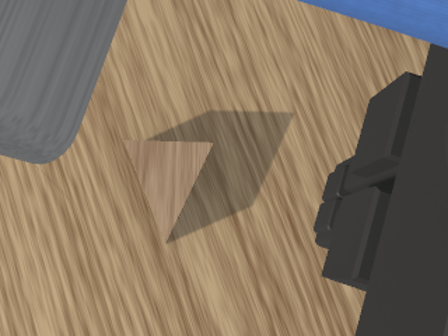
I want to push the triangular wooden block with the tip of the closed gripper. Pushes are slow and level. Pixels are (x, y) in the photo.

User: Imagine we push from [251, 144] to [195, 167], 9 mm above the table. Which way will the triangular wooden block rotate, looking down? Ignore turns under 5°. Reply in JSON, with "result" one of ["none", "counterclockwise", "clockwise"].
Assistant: {"result": "counterclockwise"}
